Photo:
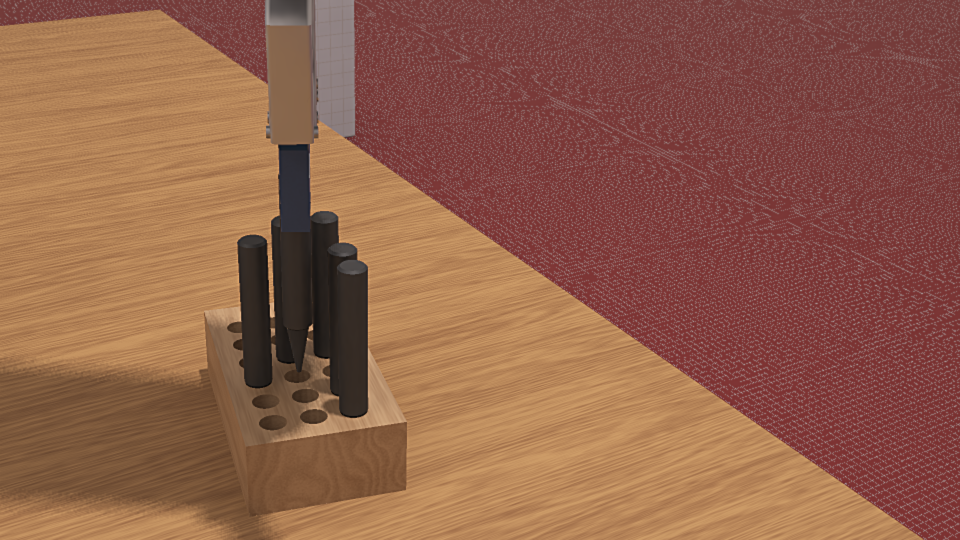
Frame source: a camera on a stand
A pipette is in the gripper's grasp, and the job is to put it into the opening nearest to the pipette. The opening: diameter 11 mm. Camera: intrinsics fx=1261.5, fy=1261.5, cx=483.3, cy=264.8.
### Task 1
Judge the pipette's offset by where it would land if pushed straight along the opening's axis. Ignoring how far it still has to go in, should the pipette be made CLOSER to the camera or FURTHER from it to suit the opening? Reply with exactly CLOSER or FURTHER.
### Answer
FURTHER
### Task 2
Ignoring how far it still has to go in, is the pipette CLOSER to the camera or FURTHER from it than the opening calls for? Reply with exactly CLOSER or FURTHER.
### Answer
CLOSER
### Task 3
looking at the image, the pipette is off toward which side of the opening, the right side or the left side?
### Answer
the left side
